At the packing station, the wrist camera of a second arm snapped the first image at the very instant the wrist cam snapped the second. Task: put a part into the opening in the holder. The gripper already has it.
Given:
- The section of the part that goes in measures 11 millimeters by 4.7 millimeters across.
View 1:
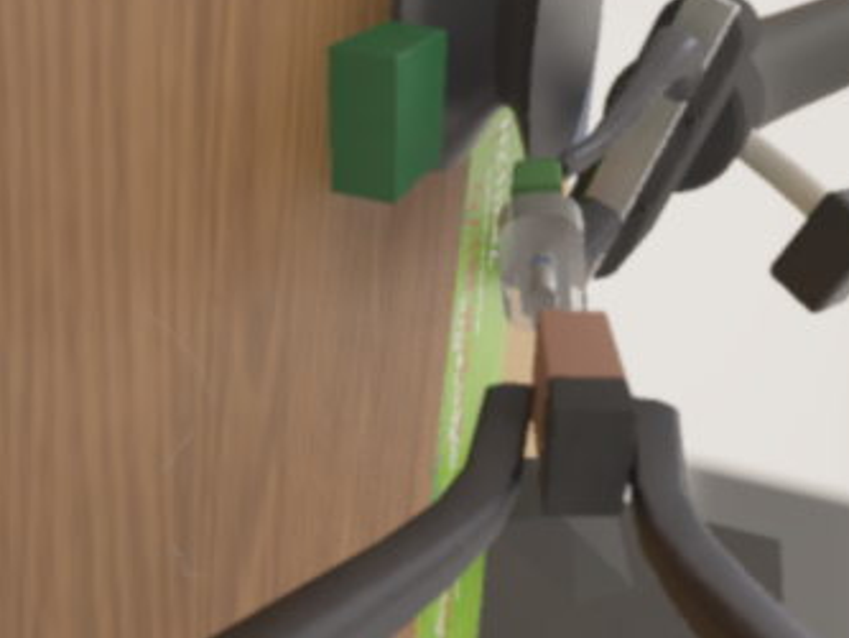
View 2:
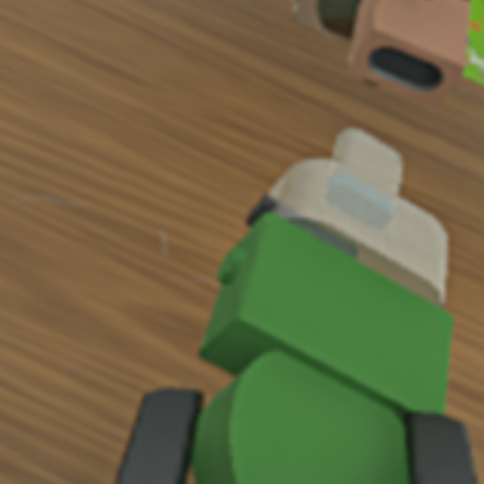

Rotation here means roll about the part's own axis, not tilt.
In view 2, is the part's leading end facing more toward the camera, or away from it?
away

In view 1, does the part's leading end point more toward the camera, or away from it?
toward

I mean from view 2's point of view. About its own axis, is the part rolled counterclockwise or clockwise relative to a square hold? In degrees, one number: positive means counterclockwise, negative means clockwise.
-28
